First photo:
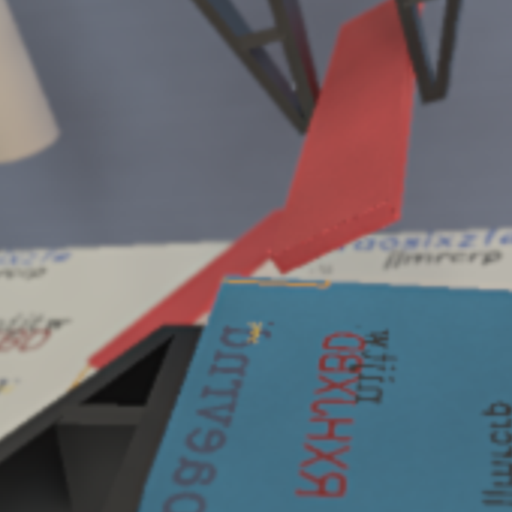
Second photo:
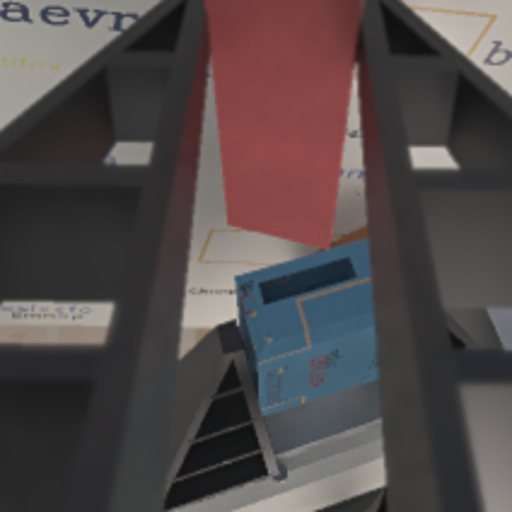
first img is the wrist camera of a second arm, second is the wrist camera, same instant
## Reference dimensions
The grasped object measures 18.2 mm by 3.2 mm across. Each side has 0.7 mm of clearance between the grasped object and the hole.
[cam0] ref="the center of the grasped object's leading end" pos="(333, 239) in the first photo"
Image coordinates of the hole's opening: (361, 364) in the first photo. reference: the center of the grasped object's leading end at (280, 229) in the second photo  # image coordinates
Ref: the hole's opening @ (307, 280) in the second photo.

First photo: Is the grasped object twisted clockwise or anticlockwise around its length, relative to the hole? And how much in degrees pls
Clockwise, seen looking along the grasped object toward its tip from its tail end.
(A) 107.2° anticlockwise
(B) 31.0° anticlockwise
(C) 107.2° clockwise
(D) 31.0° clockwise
D
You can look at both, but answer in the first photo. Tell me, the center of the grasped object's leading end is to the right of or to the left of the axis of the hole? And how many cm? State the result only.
Left, 0.59 cm
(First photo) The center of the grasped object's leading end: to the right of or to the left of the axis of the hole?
Left
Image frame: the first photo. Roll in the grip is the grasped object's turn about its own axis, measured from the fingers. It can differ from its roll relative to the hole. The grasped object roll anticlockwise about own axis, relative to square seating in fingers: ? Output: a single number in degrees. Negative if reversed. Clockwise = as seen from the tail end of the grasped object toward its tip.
-13.6
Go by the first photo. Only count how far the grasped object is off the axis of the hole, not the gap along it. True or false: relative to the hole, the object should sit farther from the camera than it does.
False
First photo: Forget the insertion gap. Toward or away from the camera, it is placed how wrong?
Too far away from the camera
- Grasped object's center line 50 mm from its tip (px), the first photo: (363, 97)
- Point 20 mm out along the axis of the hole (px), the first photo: (374, 270)
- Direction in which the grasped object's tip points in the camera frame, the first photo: [-0.06, 0.56, -0.83]
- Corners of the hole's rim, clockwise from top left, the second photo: (257, 283), (349, 256), (357, 277), (264, 305)
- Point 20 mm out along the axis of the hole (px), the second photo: (311, 239)
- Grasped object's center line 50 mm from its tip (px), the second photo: (282, 64)
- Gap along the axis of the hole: 2.76 cm
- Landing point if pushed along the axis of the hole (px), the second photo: (279, 287)
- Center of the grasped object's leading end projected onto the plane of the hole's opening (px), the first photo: (307, 362)
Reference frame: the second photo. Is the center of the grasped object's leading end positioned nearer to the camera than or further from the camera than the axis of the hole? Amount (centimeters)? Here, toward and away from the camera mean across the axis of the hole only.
Nearer, 0.18 cm
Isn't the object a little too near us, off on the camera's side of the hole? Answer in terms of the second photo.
Yes
